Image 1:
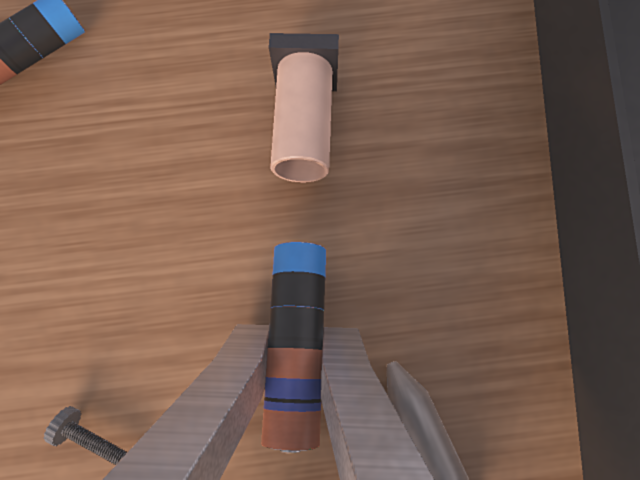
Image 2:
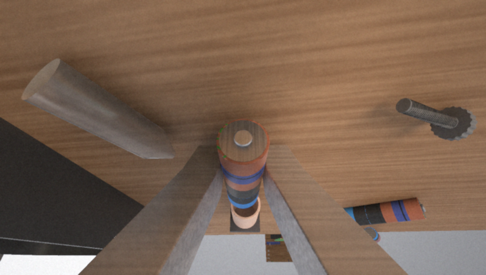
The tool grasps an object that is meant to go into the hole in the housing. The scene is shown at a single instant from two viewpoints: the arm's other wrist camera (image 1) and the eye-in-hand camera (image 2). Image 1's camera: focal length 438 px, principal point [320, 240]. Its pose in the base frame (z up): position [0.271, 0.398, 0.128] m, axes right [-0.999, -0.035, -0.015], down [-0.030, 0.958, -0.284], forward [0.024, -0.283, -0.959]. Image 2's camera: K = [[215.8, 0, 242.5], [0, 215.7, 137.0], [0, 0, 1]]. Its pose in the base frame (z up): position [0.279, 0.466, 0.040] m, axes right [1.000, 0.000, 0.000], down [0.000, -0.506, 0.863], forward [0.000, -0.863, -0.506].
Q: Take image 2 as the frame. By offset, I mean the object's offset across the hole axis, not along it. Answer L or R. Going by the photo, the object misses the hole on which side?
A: L
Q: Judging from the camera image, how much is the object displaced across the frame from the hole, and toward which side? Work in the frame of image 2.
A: 1.4 mm toward the left
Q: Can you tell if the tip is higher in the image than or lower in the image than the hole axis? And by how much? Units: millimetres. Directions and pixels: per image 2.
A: lower, 0.8 mm
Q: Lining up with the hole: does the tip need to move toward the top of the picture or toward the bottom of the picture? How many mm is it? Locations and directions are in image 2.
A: up, 0.8 mm
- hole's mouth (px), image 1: [299, 170]
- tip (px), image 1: [300, 248]
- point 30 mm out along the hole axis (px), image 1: [294, 270]
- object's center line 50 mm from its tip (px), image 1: [290, 446]
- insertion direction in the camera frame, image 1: [0.04, -0.96, 0.28]
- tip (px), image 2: [243, 192]
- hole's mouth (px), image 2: [245, 203]
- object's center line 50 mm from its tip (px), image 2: [243, 139]
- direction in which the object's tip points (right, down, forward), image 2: [0.00, 0.51, 0.86]
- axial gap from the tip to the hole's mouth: 23.8 mm
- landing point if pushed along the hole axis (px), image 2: [243, 205]
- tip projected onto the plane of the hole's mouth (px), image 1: [304, 169]
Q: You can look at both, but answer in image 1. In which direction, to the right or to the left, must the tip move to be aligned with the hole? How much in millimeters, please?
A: left, 1.3 mm
